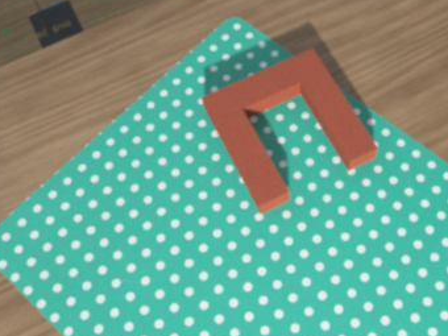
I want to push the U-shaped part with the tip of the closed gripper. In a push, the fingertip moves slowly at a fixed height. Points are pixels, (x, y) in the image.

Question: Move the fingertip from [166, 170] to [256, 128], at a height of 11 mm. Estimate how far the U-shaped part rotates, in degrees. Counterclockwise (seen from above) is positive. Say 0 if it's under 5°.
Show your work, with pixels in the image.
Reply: In the image, it goes mostly right.
The center of mass is at [283, 120].
The push's line passes through the center of mass.
Pushing right, through the center of mass, slides it with almost no turn.
Answer: 0
